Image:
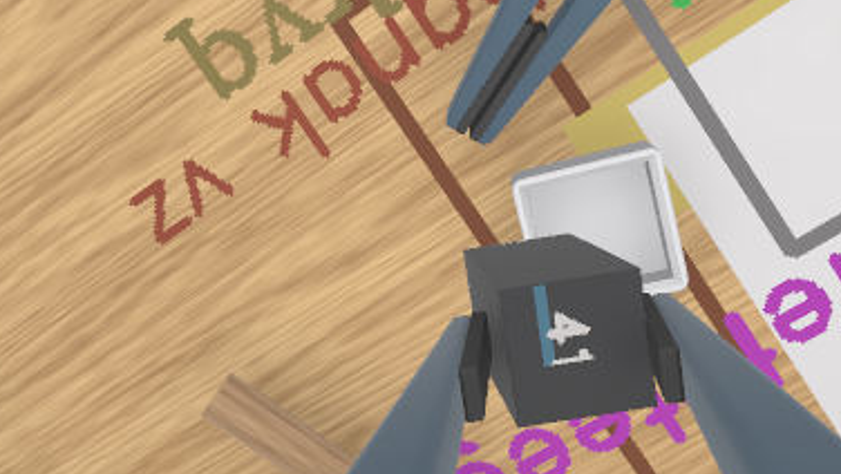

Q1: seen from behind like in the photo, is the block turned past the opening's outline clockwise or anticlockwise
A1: clockwise
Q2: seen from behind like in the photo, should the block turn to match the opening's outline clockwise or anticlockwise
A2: anticlockwise
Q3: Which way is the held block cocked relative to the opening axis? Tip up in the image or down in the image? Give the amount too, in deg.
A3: 7° down
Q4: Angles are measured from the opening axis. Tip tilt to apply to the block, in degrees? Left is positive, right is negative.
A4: -8°
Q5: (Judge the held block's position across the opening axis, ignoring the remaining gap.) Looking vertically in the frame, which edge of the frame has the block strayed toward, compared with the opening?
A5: The bottom edge
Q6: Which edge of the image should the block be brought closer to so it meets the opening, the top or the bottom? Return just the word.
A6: top
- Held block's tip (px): (523, 293)
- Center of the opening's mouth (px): (600, 235)
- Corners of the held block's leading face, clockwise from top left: (462, 249), (569, 232), (583, 337), (478, 353)
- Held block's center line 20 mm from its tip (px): (547, 317)
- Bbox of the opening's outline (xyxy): [525, 161, 675, 306]
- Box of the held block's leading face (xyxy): [462, 232, 583, 353]
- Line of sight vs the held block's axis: 14°
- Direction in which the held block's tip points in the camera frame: [-0.01, -0.10, 0.99]
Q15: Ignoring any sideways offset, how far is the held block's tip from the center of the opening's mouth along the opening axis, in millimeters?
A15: Hard to tell from nearly end-on: roughly 32 to 53 mm. A side view would help.
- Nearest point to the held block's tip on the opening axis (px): (628, 293)
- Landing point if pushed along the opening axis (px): (516, 236)
